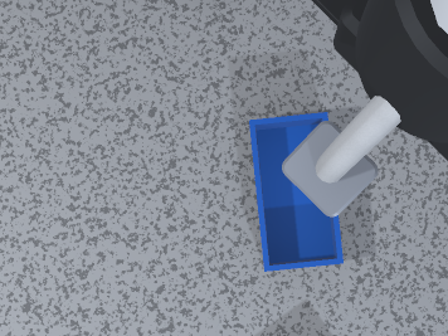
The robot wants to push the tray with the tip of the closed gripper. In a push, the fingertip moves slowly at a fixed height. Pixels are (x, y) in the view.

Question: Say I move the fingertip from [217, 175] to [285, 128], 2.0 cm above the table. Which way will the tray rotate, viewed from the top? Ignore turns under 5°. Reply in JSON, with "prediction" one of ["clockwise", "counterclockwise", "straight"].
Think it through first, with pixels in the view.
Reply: In the view, it goes mostly right.
The center of mass is at [295, 192].
The push's line passes above the center of mass.
Pushing right, above the center of mass, turns it clockwise.
Answer: {"prediction": "clockwise"}
